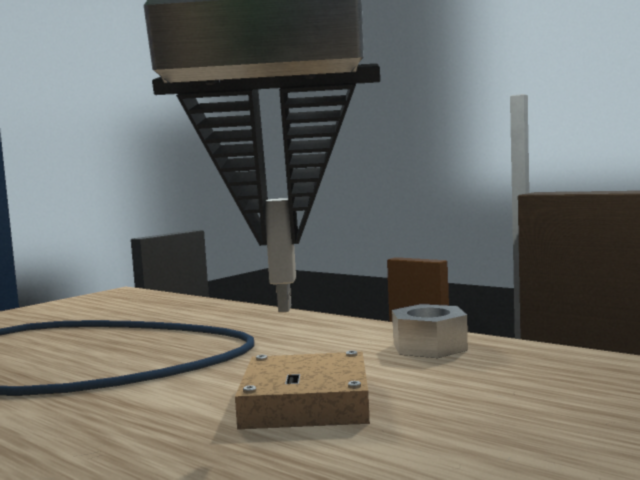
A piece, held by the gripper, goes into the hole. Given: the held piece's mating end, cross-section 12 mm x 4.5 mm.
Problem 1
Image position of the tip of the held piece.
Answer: (284, 309)
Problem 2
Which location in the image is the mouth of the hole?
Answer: (292, 379)
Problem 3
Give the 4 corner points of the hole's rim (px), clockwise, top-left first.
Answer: (288, 374), (299, 374), (297, 383), (286, 384)
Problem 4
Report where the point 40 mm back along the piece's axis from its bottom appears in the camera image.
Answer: (278, 213)
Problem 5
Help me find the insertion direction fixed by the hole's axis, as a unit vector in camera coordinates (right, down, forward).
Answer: [0.05, 0.99, 0.11]
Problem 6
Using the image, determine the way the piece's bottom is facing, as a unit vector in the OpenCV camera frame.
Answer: [0.05, 0.99, 0.11]
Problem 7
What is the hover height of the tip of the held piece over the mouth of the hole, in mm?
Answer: 33.8 mm
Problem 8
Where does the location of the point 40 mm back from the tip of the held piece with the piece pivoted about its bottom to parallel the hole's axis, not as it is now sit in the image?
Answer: (279, 213)
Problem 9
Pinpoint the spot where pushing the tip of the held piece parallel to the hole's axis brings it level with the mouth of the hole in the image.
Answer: (289, 387)
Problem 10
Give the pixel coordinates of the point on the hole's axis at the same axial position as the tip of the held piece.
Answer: (288, 303)
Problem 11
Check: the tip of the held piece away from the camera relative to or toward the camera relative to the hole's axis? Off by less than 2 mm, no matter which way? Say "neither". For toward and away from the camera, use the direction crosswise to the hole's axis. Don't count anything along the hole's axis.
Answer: toward
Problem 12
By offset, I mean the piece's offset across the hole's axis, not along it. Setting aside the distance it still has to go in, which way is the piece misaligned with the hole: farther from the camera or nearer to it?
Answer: Nearer
